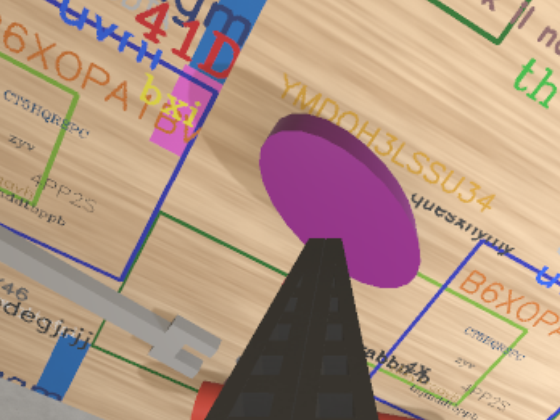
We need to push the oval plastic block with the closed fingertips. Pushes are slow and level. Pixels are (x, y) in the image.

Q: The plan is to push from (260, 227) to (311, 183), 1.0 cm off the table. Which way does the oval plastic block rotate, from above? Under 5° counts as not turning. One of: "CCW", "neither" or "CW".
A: CW
